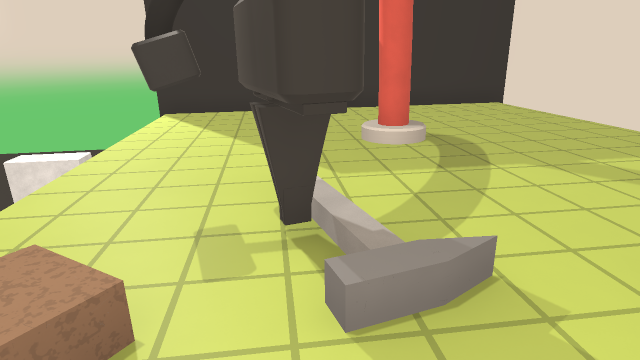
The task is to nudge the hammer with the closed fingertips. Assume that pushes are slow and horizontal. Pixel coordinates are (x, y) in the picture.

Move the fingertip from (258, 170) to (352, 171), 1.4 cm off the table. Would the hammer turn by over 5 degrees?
Yes
